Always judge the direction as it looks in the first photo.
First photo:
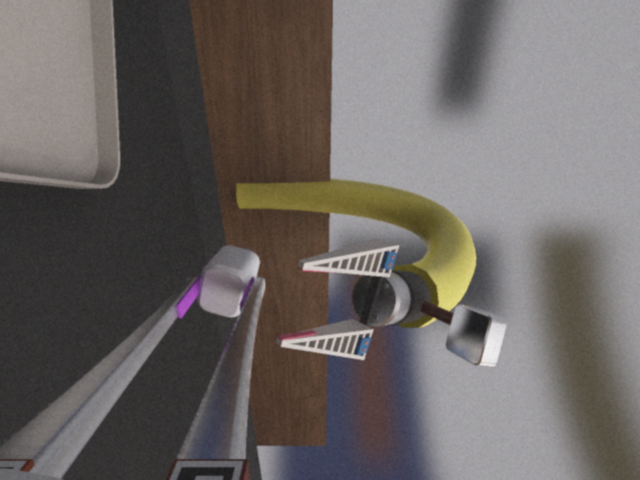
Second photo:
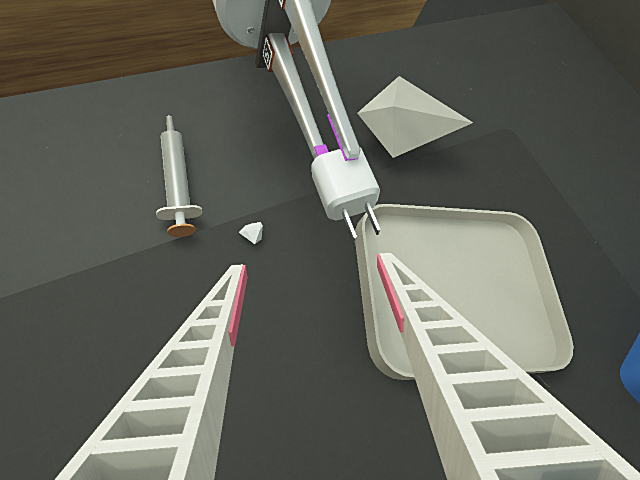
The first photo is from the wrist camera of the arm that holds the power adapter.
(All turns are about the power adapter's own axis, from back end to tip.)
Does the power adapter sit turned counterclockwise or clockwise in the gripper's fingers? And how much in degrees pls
16 deg clockwise
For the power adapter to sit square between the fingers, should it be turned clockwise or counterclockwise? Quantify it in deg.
16 deg counterclockwise
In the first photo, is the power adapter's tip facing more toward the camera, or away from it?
Away
